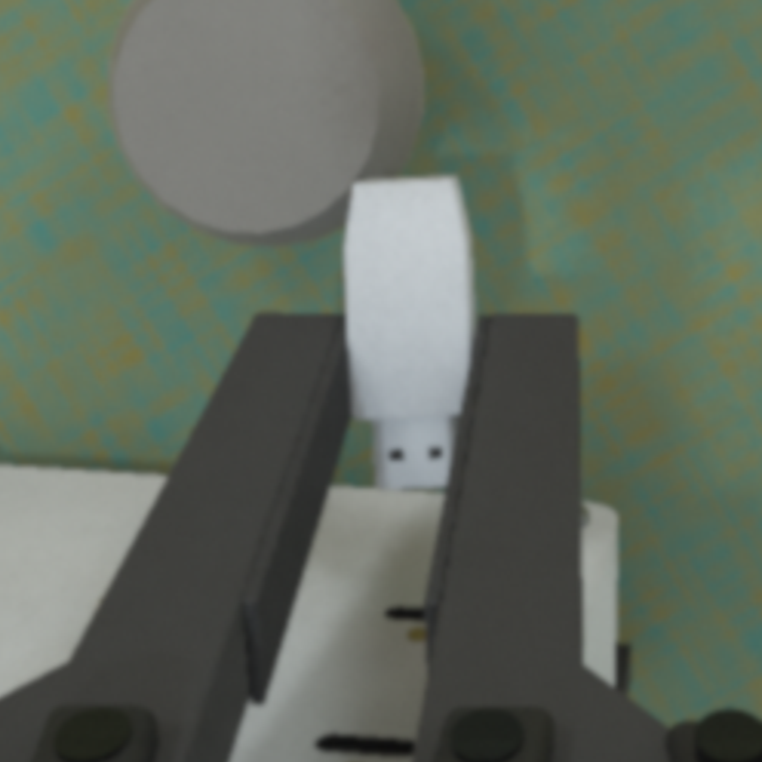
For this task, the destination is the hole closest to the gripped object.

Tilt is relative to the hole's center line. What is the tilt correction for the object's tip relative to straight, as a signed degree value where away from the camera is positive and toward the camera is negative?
+8°
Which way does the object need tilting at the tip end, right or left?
Left
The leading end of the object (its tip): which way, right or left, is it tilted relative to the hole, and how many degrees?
Right, 3°
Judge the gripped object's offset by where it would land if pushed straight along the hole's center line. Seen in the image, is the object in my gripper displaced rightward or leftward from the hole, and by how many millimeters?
Leftward, 1.1 mm
